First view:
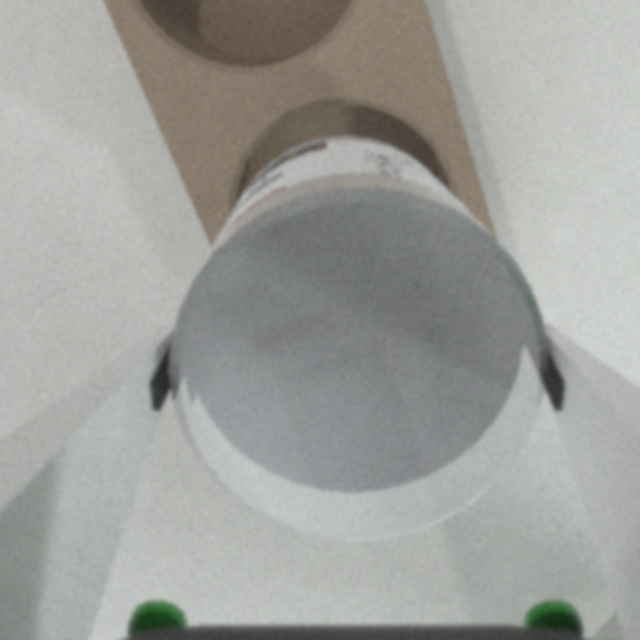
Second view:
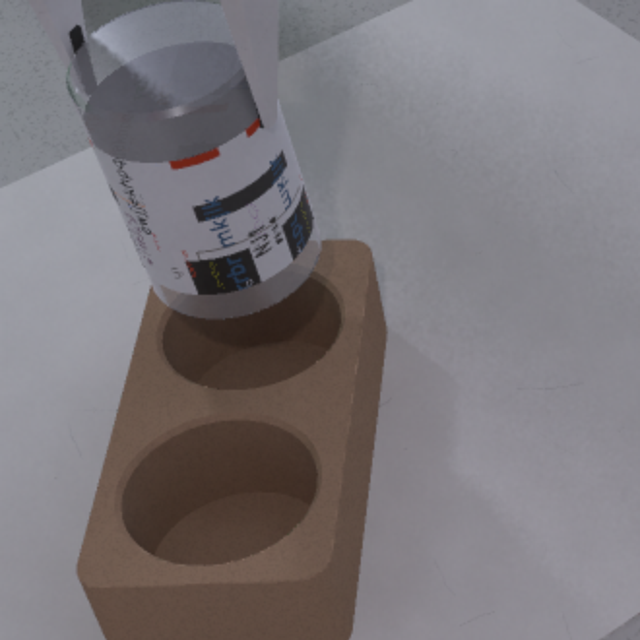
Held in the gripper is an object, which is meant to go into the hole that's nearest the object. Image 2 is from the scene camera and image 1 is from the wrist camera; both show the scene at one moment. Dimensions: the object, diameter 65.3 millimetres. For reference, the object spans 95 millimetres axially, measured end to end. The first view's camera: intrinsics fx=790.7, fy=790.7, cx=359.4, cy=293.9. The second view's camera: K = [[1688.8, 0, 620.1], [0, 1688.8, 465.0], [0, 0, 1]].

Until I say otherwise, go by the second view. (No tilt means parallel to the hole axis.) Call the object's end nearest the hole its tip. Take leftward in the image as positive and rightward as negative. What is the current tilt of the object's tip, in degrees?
-4°
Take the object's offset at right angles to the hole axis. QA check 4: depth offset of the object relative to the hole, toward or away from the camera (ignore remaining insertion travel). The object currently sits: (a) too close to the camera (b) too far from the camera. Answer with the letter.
b
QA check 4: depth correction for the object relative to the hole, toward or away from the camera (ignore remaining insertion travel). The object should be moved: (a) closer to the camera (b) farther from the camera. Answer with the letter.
a
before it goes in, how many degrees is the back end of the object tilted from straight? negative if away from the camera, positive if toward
+2°
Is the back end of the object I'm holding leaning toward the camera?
Yes.
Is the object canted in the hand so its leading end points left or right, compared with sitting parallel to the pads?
Right
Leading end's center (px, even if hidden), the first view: (344, 251)
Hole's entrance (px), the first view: (344, 216)
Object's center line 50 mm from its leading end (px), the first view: (351, 303)
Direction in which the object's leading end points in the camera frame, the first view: [-0.05, -0.28, 0.96]
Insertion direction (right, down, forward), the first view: [-0.01, -0.35, 0.94]
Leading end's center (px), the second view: (237, 260)
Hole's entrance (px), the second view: (251, 323)
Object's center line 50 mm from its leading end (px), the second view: (199, 158)
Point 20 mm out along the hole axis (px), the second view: (240, 284)
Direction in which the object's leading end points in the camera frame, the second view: [0.10, 0.64, 0.77]
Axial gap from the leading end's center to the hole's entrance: 29.9 mm
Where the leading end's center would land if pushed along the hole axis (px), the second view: (253, 319)
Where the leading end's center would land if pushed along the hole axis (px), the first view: (345, 224)
